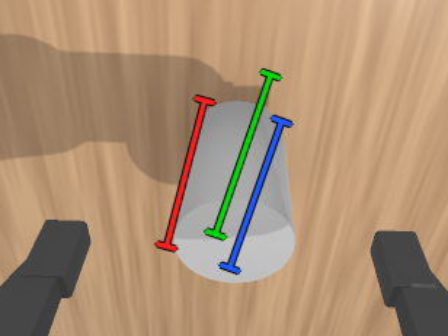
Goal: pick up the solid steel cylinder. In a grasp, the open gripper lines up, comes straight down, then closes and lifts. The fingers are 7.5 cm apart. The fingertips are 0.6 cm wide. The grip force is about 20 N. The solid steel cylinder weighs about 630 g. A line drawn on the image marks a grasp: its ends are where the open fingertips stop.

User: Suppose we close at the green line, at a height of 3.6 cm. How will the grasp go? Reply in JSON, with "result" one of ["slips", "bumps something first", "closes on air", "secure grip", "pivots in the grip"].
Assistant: {"result": "secure grip"}
